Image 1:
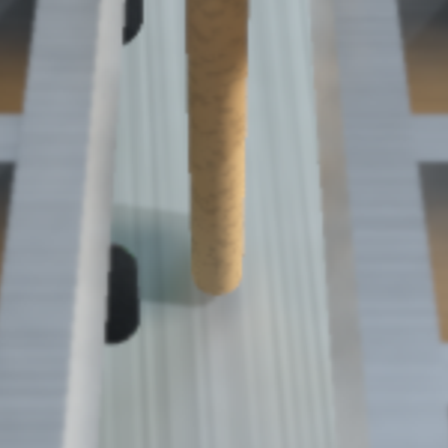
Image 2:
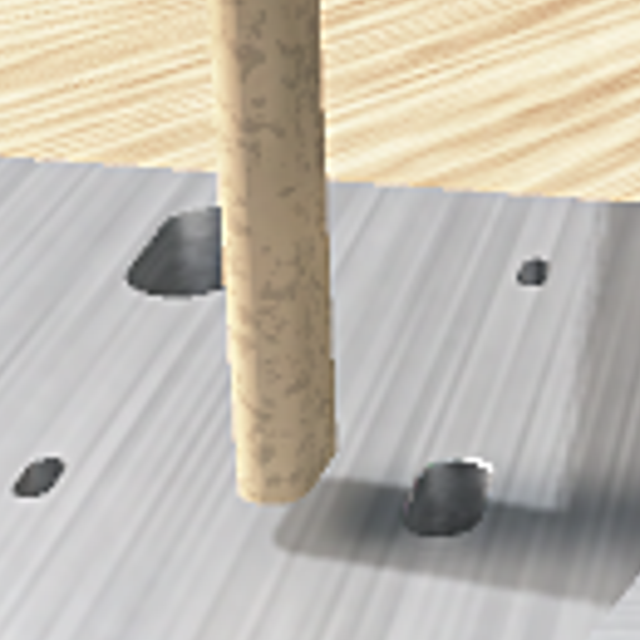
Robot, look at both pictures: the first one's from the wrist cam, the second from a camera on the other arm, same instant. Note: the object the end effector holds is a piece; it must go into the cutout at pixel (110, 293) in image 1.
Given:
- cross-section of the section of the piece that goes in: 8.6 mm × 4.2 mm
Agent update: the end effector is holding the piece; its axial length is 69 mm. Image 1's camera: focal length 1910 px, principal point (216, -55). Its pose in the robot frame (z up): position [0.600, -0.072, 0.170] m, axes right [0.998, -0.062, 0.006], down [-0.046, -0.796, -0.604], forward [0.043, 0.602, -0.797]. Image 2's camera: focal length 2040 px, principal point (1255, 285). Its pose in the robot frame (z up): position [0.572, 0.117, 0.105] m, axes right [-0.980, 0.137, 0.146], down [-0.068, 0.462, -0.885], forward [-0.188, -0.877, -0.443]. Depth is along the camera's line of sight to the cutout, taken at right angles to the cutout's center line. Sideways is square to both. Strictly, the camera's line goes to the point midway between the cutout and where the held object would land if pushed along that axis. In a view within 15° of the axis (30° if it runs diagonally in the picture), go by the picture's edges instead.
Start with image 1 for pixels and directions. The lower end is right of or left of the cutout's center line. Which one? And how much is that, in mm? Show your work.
Lower end at (216, 247), cutout at (110, 293)
Gap along the axis ≈ 3.0 mm
Pushed straight in, it lands at (216, 264)
Its miss has a component of 107.2 px right
Scale that way ≈ 12.02 px/mm
Offset = 107.2 / 12.02 = 8.9 mm
Answer: Right, 8.9 mm
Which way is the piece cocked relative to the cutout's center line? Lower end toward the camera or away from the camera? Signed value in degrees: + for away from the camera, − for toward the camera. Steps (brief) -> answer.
Lower end at (216, 247)
30 mm back along its center line: (216, 55)
If it were straight, that would be at (219, 42)
The difference has a component of 13.4 px toward the camera
At about 11.91 px/mm, that's 13.4 / 11.91 = 1.1 mm
Its back end leans asin(1.1 / 30) = 2° that way, so its lower end points away from the camera
Answer: 2
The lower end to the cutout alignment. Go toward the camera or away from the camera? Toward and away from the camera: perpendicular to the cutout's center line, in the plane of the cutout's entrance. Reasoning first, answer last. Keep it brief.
Image 1: lower end at (216, 247), cutout at (110, 293)
Image 2: lower end at (288, 468), cutout at (449, 496)
Let g be the gap along the axis, d the offset away from image 1's camera, and s the offset to the right in image 1
s ≈ 8.9 mm
In image 1 it looks 2.9 mm out along the axis: 0.45 g + 0.89 d - 0.05 s = 2.9
In image 2 it looks 2.4 mm out along the axis: 0.84 g - 0.53 d + 0.12 s = 2.4
Solving: g = 3.0 mm, d = 2.2 mm
Answer: Toward
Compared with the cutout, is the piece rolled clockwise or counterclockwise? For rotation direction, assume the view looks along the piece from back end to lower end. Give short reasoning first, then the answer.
Across its lower end, its midline runs from (191, 247) to (242, 247)
Matched to the cutout, that would run from (191, 248) to (241, 245)
So it's rolled about 4° clockwise
Answer: Clockwise
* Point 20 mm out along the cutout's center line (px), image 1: (100, 170)
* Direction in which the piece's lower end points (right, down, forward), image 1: [0.00, 0.57, 0.82]
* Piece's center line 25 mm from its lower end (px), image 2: (269, 91)
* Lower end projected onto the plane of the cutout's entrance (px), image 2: (291, 508)
